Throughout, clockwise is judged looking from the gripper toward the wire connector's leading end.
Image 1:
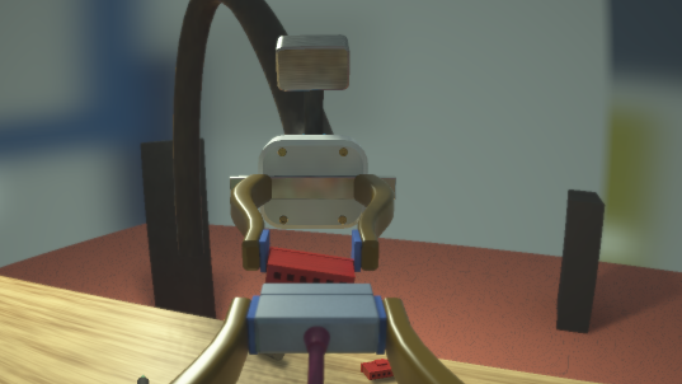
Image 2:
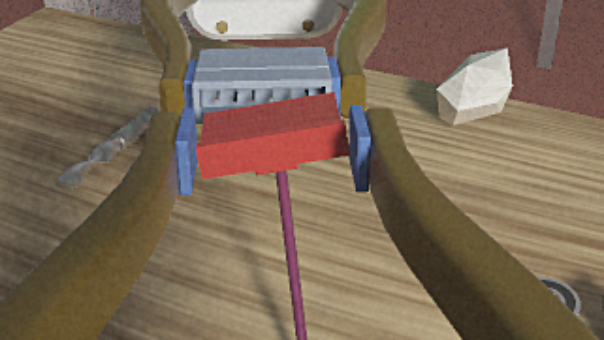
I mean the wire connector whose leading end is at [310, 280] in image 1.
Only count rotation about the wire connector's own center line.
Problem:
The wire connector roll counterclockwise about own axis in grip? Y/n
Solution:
Yes
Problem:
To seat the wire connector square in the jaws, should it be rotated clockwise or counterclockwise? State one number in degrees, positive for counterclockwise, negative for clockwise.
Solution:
-9
